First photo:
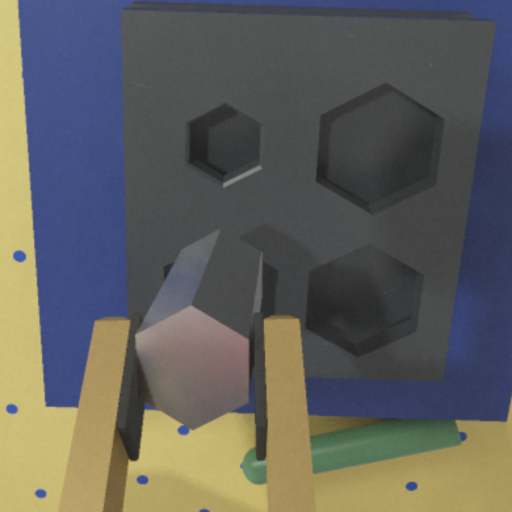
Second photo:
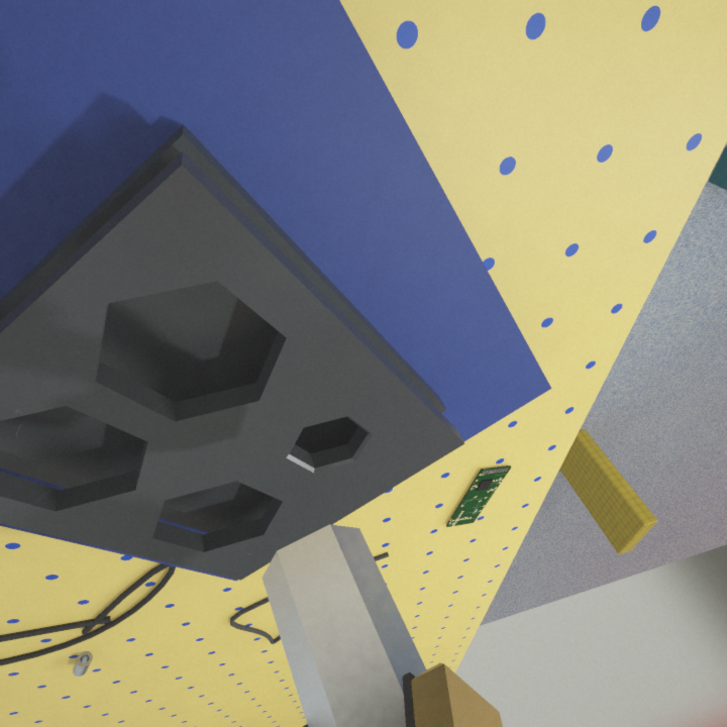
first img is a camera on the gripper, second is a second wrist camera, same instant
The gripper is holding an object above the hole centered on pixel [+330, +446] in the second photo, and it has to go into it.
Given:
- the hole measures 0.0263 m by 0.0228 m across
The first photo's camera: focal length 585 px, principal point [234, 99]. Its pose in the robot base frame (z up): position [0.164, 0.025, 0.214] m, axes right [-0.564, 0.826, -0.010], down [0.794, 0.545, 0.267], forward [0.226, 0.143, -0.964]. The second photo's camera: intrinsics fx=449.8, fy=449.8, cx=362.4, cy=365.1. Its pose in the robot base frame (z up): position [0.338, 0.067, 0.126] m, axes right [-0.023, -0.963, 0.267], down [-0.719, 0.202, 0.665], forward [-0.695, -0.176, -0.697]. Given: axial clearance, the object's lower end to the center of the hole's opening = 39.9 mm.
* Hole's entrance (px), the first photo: [224, 145]
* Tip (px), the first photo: [221, 273]
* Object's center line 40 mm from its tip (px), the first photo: [196, 353]
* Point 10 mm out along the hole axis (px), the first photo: [223, 157]
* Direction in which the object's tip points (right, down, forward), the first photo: [0.10, -0.09, 0.99]
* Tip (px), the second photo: [311, 552]
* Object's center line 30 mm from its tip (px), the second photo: [369, 699]
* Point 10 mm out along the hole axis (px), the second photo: [337, 471]
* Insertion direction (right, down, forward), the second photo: [-0.27, -0.67, 0.70]
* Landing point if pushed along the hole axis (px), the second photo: [286, 420]
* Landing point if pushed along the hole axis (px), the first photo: [225, 205]

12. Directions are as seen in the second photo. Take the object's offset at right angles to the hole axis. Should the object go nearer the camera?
No

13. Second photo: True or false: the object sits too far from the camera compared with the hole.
False

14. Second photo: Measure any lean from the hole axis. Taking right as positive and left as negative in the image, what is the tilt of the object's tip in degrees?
-10°

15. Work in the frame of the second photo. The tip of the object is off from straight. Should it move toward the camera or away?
away

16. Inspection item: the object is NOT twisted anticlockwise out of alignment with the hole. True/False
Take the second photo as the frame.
False

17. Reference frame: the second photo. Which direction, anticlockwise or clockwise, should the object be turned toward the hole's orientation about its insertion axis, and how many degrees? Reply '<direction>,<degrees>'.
clockwise,3

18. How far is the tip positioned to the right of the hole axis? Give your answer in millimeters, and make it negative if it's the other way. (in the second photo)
-11.1

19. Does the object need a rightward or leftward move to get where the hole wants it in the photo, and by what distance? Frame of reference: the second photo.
Rightward, 11.1 mm

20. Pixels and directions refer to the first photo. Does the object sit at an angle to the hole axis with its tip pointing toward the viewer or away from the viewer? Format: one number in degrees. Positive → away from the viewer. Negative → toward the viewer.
10

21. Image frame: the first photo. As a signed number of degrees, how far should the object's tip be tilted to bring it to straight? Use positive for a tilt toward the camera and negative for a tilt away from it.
+10°
